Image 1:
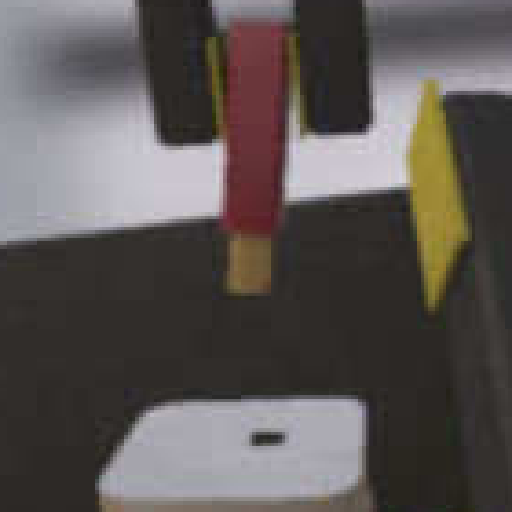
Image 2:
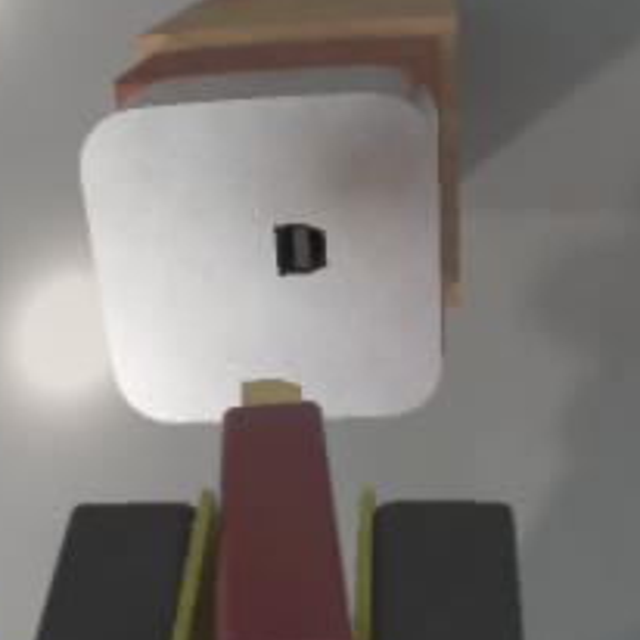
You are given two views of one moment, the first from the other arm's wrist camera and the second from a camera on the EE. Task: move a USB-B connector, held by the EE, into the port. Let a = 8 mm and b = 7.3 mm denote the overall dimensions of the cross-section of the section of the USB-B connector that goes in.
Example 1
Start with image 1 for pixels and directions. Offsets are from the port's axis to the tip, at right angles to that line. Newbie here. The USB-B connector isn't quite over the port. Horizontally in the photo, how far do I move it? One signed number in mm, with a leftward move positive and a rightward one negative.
-1.2 mm
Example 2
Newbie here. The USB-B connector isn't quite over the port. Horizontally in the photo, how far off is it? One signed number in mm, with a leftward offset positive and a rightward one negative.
+1.2 mm
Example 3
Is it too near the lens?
Yes
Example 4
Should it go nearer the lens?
No
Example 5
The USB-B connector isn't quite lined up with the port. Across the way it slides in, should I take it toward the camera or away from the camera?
away
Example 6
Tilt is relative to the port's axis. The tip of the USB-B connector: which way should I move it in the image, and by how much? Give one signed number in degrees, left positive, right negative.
-8.8°
